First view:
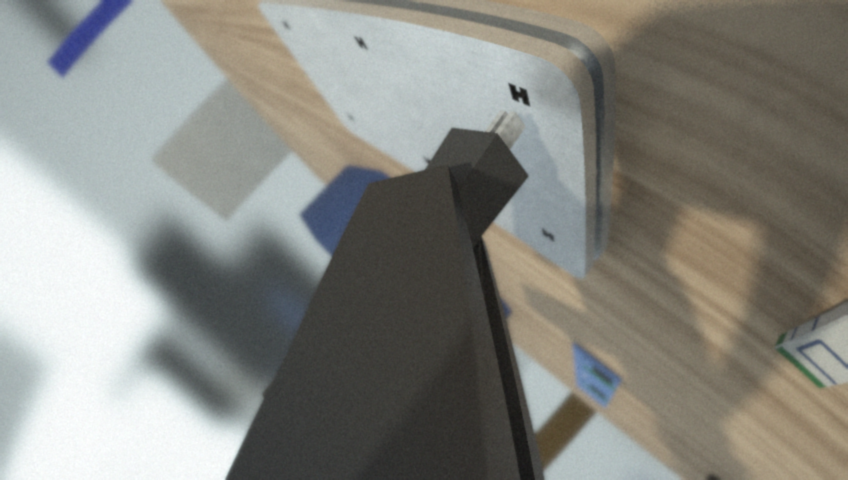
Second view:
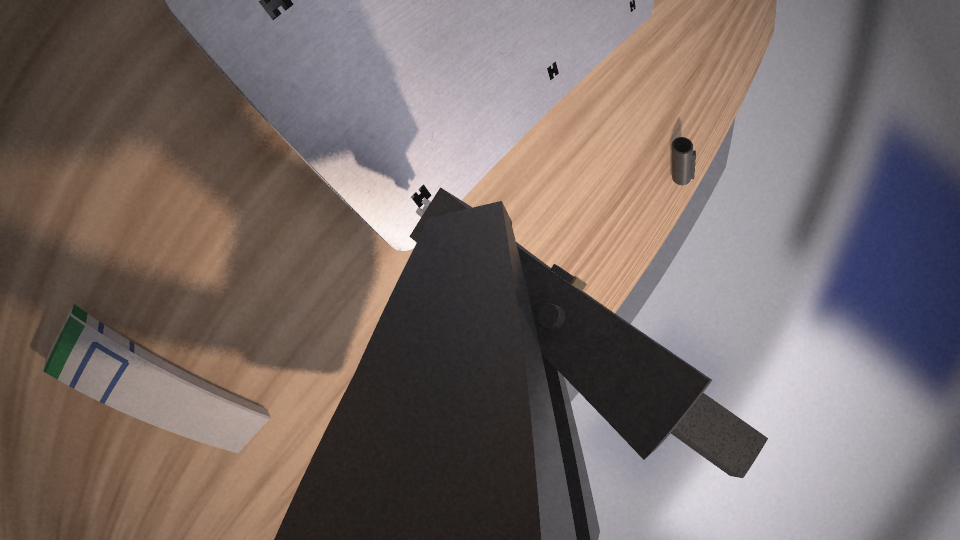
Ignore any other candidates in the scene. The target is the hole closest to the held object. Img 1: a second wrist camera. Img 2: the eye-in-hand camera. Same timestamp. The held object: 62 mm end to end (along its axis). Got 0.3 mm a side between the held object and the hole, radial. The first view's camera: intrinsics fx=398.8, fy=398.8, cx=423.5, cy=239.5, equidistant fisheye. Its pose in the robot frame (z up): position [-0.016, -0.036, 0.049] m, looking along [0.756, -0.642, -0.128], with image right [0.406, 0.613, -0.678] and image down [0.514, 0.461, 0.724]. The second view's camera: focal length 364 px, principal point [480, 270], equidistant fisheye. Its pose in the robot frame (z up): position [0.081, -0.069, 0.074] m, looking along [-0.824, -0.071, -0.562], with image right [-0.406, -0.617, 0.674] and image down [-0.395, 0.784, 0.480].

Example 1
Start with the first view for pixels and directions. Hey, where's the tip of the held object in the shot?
[513, 118]
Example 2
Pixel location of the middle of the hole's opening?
[519, 94]
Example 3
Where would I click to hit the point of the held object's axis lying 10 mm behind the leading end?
[481, 162]
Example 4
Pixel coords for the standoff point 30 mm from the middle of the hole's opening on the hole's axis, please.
[399, 216]
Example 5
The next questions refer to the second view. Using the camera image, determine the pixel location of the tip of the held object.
[425, 208]
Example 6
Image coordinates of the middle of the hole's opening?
[421, 196]
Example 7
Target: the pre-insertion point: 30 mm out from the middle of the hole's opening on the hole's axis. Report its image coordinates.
[520, 257]
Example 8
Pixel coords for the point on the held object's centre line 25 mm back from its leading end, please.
[496, 264]
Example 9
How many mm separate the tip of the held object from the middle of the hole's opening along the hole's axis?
4.7 mm
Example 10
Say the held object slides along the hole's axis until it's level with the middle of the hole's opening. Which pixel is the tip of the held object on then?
[413, 200]
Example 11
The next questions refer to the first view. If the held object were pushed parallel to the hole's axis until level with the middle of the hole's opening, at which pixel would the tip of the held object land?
[529, 101]
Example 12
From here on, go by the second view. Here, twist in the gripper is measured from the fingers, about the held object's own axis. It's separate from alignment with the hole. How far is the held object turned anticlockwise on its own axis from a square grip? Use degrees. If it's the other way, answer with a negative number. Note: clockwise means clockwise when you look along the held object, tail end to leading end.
18
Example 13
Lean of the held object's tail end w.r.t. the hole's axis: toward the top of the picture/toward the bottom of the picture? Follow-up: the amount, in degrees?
3° down
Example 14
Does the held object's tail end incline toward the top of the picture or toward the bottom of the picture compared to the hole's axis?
down
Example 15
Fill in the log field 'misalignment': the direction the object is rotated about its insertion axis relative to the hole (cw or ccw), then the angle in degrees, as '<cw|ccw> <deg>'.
ccw 18
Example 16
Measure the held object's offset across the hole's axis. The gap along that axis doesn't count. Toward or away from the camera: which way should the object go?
Away from the camera
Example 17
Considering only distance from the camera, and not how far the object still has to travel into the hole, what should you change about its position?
Move it farther from the camera
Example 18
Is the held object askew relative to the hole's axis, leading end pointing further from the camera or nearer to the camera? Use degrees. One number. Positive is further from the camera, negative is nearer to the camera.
7
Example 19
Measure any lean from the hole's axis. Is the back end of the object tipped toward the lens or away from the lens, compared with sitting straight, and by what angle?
Toward the lens, 7°
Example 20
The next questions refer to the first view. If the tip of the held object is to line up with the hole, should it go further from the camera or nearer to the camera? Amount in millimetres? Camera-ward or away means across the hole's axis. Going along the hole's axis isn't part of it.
0.6 mm further
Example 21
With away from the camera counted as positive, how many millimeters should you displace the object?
0.6 mm
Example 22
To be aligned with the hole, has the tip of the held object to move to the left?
yes
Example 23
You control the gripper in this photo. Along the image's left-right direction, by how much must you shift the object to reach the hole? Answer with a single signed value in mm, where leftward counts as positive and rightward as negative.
+2.1 mm
